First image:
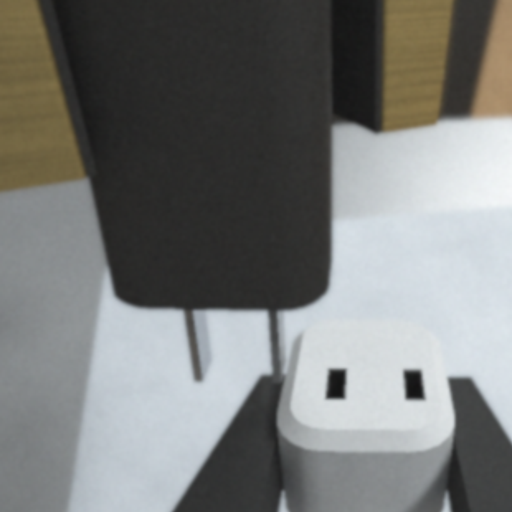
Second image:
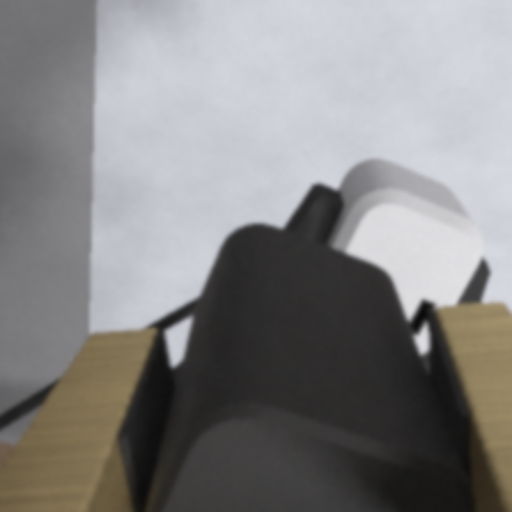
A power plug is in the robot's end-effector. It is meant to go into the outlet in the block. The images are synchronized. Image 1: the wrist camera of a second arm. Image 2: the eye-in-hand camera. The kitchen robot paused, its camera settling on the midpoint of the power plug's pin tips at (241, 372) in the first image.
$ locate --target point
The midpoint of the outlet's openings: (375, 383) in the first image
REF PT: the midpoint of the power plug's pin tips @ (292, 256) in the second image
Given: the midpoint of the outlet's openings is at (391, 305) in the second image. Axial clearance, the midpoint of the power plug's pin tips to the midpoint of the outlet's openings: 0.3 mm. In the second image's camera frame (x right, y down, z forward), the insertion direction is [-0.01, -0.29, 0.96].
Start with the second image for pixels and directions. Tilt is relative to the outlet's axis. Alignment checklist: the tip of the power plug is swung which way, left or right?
left
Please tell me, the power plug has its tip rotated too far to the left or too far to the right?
Too far to the left.
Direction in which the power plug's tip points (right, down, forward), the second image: [-0.04, -0.27, 0.96]
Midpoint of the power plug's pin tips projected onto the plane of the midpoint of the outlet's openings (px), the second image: (292, 256)
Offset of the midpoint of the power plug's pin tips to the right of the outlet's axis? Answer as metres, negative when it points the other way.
-0.0177
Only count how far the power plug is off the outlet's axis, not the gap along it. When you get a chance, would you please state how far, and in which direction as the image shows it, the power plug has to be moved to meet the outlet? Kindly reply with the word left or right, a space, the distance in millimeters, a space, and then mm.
right 17.7 mm
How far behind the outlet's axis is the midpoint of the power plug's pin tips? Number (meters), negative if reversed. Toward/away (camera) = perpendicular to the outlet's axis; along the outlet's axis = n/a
-0.0138
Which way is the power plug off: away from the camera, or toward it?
toward
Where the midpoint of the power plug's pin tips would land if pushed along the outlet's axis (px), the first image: (241, 374)
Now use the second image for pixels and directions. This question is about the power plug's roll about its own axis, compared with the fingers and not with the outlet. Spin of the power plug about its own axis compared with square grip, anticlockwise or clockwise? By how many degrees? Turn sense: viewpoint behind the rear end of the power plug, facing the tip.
Clockwise, 28°
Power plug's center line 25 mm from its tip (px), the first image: (227, 233)
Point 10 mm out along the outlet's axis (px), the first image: (376, 333)
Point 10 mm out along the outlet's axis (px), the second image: (399, 334)
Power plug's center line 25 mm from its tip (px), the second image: (295, 327)
